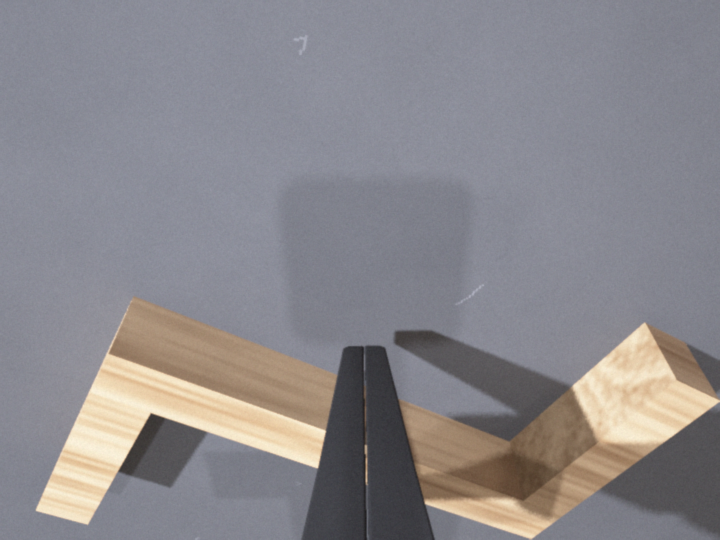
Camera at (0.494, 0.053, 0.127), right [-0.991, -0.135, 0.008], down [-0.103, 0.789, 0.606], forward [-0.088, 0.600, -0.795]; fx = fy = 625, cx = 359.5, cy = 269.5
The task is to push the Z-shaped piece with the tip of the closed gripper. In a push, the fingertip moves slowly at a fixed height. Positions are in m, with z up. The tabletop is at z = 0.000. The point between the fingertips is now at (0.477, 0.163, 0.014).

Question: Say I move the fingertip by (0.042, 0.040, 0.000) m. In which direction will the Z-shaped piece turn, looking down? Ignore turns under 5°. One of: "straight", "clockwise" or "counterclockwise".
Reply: counterclockwise

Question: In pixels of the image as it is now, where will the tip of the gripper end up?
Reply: (200, 437)

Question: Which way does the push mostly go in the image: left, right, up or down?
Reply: left
